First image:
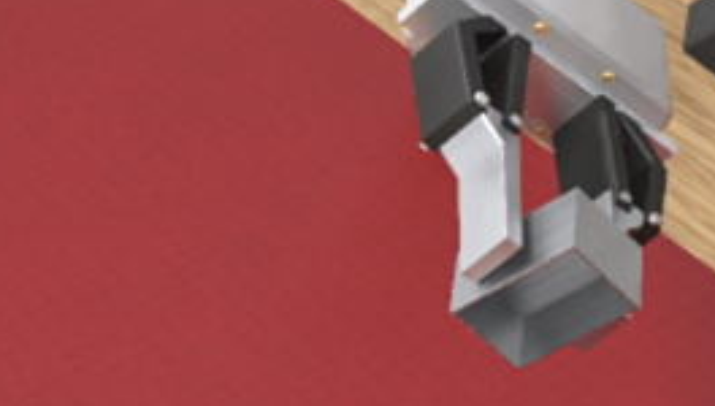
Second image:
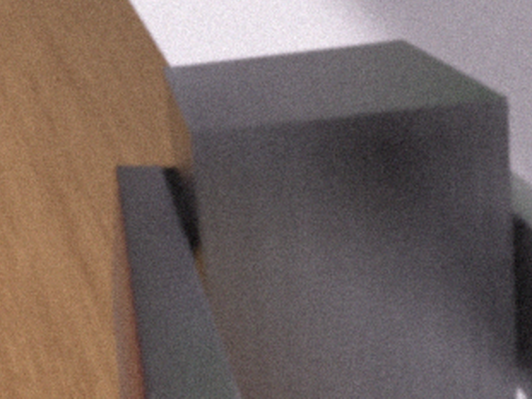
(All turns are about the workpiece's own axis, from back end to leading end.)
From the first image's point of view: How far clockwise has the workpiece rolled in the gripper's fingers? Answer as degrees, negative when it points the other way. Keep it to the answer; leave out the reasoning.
+8
